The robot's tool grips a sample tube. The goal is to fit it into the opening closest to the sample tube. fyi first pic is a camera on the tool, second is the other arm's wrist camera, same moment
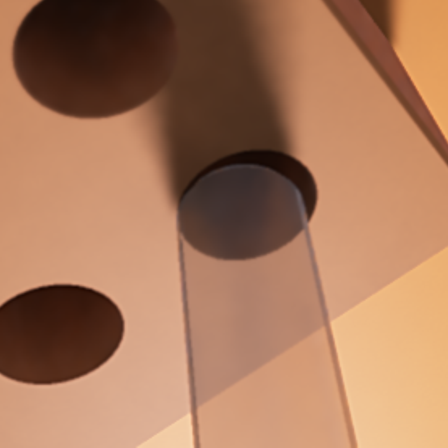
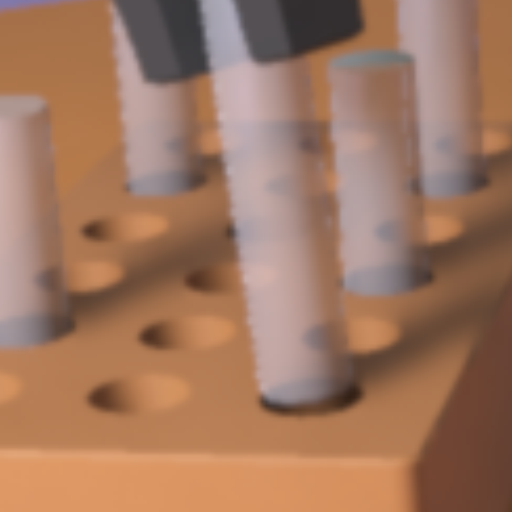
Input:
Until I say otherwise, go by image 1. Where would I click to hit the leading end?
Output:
(239, 209)

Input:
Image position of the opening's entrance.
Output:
(248, 206)

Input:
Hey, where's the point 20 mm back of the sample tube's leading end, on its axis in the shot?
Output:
(266, 384)

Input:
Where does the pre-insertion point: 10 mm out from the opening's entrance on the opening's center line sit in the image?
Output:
(273, 283)

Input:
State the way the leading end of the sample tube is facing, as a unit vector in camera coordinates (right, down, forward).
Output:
[-0.16, -0.55, 0.82]

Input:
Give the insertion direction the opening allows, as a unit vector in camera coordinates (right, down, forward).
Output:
[-0.26, -0.54, 0.80]

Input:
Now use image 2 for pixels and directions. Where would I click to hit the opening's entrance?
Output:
(311, 397)

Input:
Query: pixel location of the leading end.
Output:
(308, 389)

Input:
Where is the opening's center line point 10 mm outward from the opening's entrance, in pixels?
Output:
(305, 321)

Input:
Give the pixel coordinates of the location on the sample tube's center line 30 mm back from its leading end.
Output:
(272, 154)

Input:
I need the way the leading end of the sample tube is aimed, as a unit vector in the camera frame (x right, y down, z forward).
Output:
[0.13, 0.96, 0.26]

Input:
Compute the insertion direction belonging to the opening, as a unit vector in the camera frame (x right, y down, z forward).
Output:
[0.06, 0.94, 0.33]

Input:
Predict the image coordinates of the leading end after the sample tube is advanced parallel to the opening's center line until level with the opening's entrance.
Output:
(308, 394)

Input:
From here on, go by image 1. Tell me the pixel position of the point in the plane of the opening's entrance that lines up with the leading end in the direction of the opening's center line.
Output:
(238, 204)

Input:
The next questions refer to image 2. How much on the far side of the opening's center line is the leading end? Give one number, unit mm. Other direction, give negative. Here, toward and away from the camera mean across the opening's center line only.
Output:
+1.0

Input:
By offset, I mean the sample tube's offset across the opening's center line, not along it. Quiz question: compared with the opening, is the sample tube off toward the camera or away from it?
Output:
Away from it

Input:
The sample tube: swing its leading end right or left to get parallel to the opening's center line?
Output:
left

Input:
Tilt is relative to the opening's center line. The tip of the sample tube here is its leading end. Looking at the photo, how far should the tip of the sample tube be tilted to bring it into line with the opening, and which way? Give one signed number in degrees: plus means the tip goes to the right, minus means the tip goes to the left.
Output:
-4°

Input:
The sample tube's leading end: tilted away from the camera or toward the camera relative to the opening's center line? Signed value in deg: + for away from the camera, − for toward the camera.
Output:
-4

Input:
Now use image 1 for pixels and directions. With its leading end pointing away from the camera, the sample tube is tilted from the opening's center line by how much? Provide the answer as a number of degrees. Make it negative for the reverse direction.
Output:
+1

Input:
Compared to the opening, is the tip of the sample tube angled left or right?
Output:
Right.

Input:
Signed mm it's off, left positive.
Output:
0.8 mm

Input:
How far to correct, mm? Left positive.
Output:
-0.8 mm
